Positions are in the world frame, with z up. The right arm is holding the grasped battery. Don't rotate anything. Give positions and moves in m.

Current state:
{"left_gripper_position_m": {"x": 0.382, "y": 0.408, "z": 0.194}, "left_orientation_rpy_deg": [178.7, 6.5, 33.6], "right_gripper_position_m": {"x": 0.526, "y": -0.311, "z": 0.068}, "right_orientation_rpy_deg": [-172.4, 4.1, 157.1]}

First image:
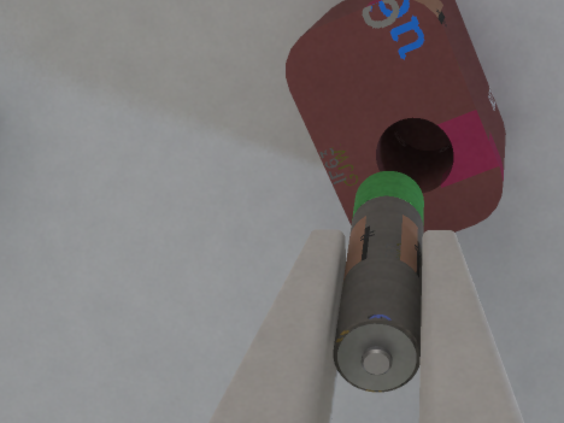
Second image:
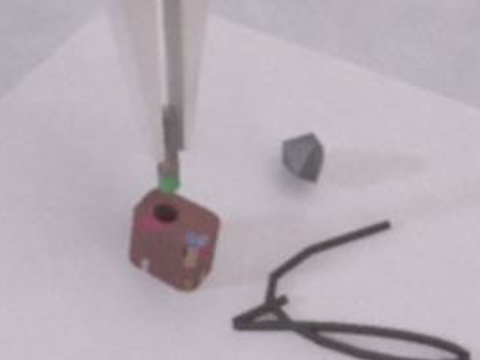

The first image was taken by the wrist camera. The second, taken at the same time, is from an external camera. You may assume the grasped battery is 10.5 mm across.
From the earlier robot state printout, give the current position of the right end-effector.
{"x": 0.526, "y": -0.311, "z": 0.068}
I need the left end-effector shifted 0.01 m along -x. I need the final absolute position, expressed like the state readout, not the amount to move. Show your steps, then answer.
Now at {"x": 0.382, "y": 0.408, "z": 0.194}
Move by {"x": -0.010, "y": 0.000, "z": 0.000}
x: 0.382 - 0.010 = 0.372
y: 0.408 + 0.000 = 0.408
z: 0.194 + 0.000 = 0.194
So: {"x": 0.372, "y": 0.408, "z": 0.194}
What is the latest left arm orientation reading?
[178.7, 6.5, 33.6]
